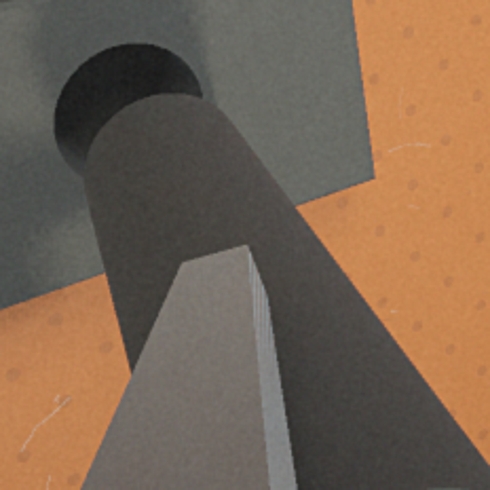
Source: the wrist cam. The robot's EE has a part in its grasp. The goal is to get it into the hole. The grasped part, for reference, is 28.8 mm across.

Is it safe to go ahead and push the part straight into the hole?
No. Tilt the part's back end 6° right, pivoting on its tip. Move the part 2 mm left and 5 mm up in the image. Then guide it straight in.
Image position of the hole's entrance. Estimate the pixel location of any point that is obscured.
(131, 116)
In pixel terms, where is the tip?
(165, 168)
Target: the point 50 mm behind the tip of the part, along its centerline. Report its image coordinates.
(232, 307)
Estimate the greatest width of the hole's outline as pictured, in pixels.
156 px
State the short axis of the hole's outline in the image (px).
139 px
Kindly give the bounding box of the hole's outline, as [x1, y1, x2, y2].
[53, 43, 203, 188]
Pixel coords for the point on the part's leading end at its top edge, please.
(162, 99)
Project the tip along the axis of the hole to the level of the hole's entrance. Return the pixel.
(141, 138)
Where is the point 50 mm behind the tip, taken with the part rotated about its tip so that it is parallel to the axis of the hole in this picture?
(269, 297)
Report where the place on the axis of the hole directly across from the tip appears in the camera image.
(154, 144)
